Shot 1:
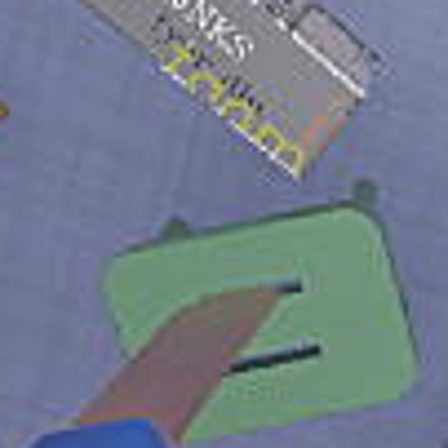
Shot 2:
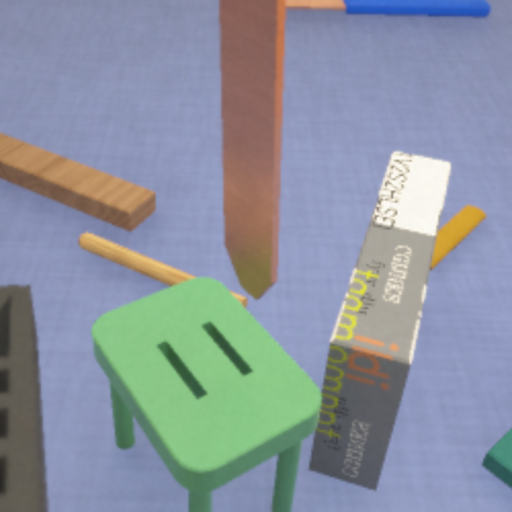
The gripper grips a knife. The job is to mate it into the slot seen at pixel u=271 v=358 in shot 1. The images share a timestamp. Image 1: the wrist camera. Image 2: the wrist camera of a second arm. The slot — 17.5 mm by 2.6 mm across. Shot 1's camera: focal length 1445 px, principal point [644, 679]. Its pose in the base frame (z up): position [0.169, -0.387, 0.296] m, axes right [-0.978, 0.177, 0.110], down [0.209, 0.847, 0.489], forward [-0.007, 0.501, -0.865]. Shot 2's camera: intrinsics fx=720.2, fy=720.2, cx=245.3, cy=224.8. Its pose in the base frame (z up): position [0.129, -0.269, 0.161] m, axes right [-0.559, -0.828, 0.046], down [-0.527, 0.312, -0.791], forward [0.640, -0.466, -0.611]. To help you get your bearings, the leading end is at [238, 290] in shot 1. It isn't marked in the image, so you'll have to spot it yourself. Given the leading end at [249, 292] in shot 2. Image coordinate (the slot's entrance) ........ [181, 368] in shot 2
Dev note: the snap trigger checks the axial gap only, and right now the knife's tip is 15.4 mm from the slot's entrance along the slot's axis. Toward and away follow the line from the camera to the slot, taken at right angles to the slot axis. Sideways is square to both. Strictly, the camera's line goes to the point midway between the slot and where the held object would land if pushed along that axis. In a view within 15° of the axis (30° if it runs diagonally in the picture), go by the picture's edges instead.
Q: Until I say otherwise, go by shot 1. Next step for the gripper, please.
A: Swing the knife's rear end 4° right and 3° closer to the camera, pivoting on its leading end. Shift the knife 9.1 mm right and 13.1 mm farther from the camera. Then slide it straight in.
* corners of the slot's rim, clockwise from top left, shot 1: [220, 362], [318, 341], [323, 355], [225, 376]
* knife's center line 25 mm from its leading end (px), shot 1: [201, 337]
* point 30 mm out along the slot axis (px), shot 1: [250, 415]
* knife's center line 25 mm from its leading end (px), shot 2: [250, 189]
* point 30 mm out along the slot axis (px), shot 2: [179, 261]
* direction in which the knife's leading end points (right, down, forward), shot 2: [0.00, 0.84, 0.55]
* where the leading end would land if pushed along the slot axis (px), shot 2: [246, 343]
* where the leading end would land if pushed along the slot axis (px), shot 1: [251, 267]
